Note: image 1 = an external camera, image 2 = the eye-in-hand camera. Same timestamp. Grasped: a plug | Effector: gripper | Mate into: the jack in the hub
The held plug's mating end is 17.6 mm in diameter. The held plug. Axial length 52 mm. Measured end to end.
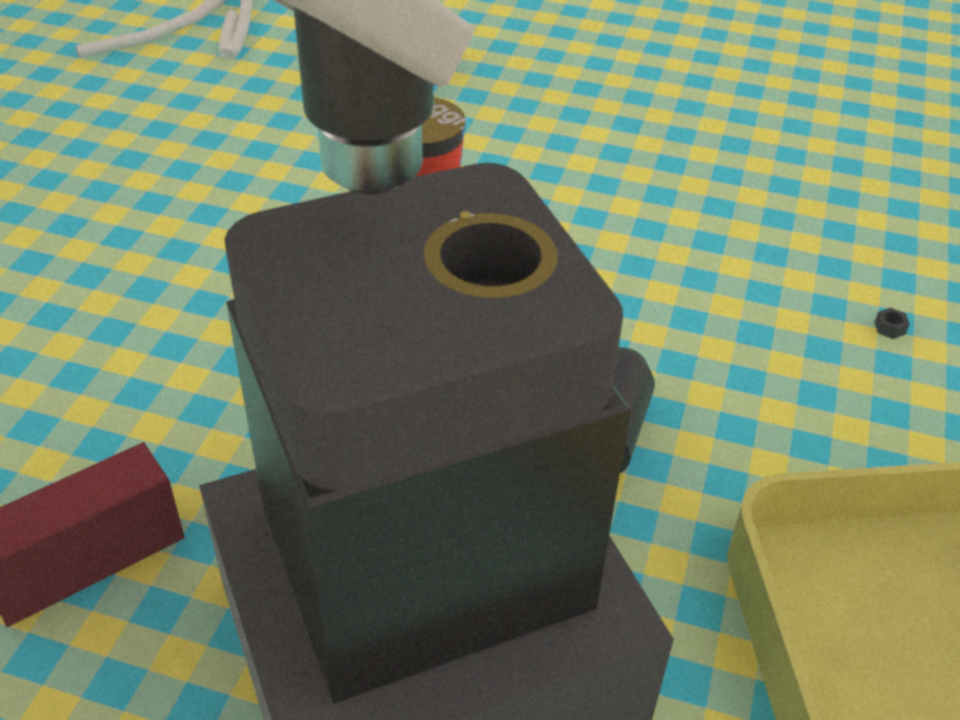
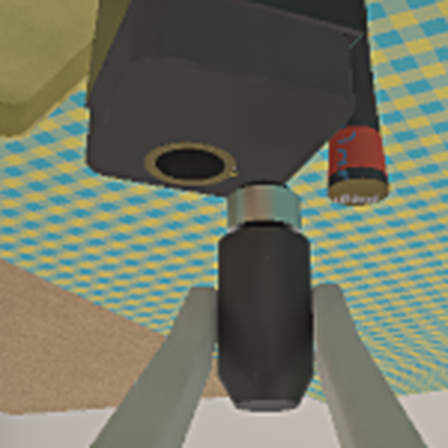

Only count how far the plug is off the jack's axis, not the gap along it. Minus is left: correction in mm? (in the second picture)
-19 mm

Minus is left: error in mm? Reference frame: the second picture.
19 mm

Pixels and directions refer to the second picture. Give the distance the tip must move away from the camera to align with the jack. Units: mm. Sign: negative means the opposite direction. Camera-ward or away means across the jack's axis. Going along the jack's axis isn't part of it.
12
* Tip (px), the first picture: (372,173)
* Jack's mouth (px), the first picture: (490,253)
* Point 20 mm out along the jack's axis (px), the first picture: (494,160)
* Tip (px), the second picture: (263,191)
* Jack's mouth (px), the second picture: (190,165)
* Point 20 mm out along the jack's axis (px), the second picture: (187,236)
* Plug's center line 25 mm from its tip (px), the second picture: (264,289)
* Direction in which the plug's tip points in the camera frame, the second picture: [-0.05, -0.88, 0.48]
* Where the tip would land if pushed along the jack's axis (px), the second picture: (263,144)
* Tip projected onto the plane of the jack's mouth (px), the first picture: (375,231)

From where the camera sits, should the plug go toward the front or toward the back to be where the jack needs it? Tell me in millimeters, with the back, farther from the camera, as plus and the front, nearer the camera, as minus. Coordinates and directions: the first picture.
-7 mm

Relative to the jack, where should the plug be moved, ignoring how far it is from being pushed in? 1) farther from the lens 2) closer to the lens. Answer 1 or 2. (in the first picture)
2

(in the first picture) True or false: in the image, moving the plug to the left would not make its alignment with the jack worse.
False

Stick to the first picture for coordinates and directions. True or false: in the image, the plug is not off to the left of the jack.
False
